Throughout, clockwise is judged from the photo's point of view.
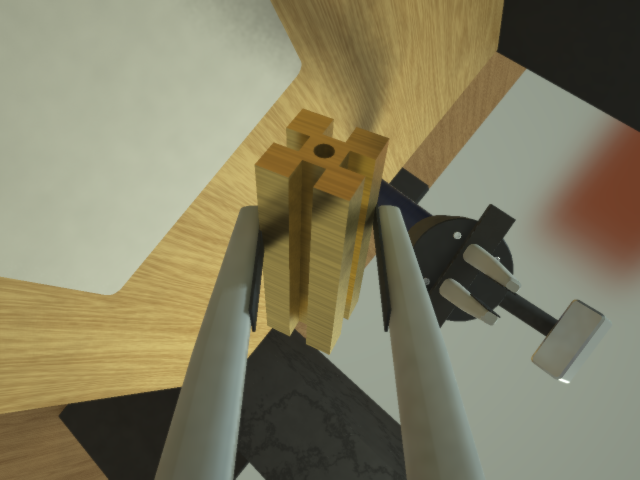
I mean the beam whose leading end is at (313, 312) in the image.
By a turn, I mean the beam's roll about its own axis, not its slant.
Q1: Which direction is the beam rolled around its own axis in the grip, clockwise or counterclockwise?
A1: Clockwise
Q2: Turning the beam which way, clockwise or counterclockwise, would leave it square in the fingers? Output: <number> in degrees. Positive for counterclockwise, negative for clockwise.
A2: 26.3
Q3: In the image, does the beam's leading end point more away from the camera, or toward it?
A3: Away
